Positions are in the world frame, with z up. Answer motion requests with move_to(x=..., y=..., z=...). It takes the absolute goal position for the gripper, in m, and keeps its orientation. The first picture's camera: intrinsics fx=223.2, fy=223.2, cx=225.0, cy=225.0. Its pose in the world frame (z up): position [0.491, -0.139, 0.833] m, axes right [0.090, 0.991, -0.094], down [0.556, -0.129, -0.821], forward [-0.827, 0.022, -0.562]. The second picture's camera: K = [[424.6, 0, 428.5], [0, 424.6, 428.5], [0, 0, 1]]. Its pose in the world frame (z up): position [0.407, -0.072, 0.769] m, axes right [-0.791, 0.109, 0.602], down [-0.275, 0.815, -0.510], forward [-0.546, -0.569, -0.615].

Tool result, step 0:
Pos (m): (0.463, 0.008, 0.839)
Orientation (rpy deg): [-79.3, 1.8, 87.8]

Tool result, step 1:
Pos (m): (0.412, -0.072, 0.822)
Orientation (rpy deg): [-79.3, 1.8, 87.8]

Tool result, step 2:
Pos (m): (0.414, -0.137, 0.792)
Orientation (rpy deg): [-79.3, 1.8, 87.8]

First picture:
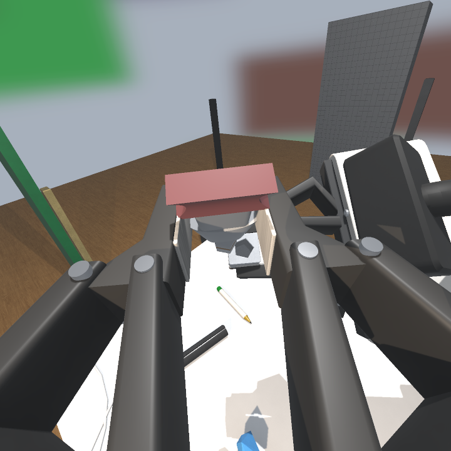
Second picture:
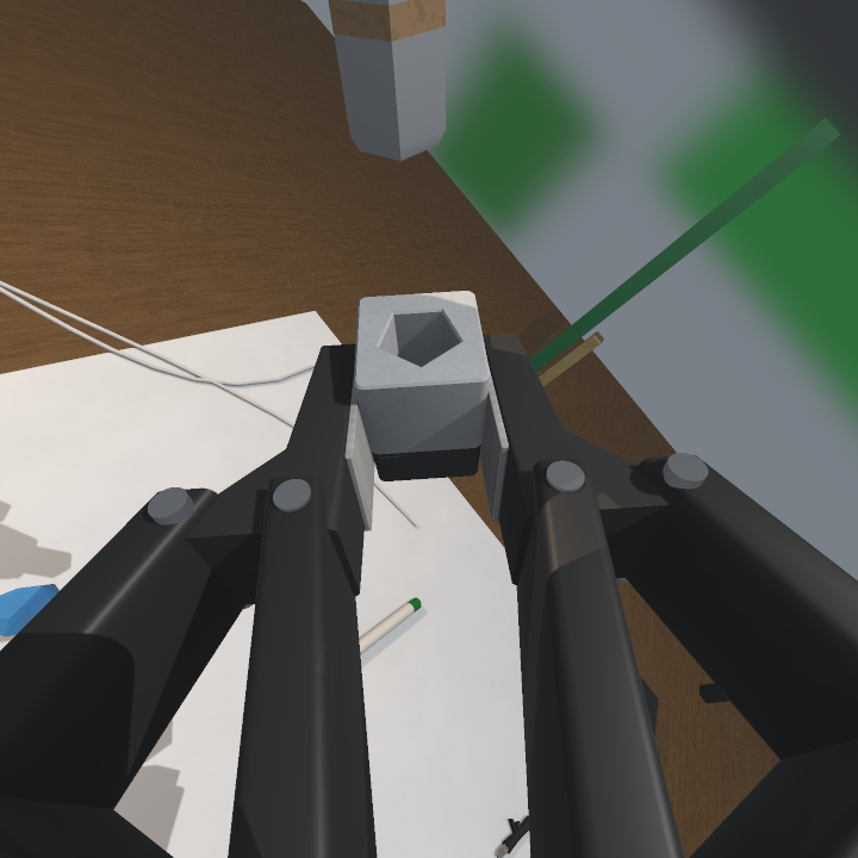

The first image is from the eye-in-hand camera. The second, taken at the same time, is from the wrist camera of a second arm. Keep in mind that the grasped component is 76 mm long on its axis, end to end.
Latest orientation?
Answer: [-79.3, 1.8, 87.8]
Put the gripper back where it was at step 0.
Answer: move_to(x=0.463, y=0.008, z=0.839)
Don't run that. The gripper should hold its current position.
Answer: move_to(x=0.414, y=-0.137, z=0.792)
